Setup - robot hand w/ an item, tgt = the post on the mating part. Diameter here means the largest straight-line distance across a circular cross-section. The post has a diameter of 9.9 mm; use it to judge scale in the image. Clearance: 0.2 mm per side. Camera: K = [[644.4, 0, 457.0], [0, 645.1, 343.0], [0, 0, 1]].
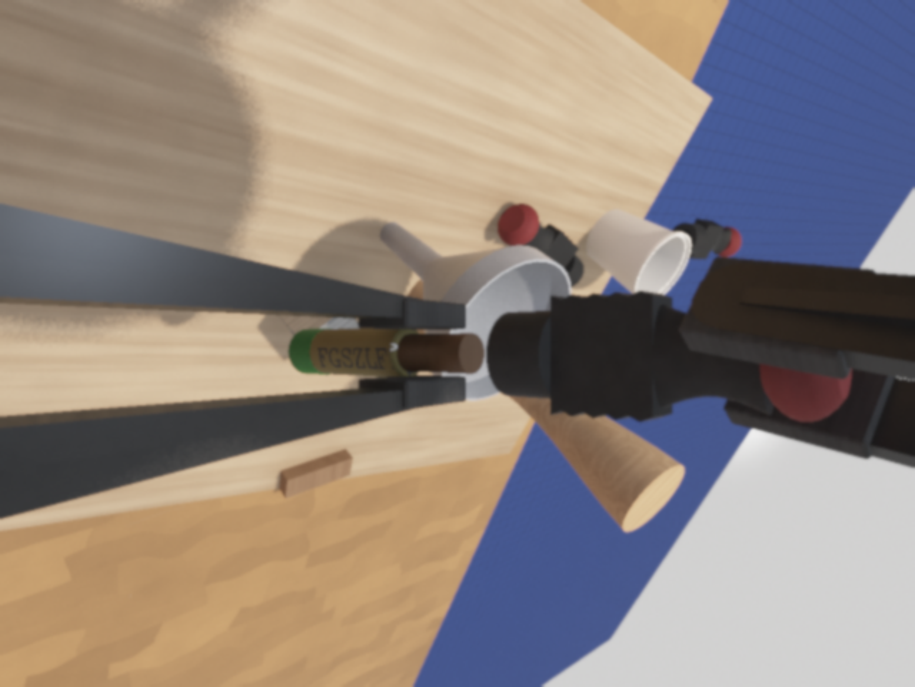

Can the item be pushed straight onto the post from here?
Yes. It's lined up and straight, so guide it straight on.

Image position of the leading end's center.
[510, 354]

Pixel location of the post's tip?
[472, 353]

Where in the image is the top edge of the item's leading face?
[511, 312]

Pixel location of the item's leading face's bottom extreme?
[510, 396]

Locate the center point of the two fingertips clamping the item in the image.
[723, 345]

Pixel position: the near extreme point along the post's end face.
[459, 353]

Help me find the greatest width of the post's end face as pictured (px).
41 px

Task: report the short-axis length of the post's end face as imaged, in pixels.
25 px

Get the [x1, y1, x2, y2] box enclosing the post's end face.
[459, 333, 484, 374]

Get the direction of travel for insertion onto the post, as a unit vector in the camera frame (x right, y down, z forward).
[-0.77, 0.00, 0.64]

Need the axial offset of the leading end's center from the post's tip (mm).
11.2 mm

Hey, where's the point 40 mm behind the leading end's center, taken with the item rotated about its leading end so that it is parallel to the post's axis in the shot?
[683, 356]

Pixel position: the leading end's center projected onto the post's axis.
[510, 354]

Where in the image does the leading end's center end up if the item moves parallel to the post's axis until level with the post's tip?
[472, 353]
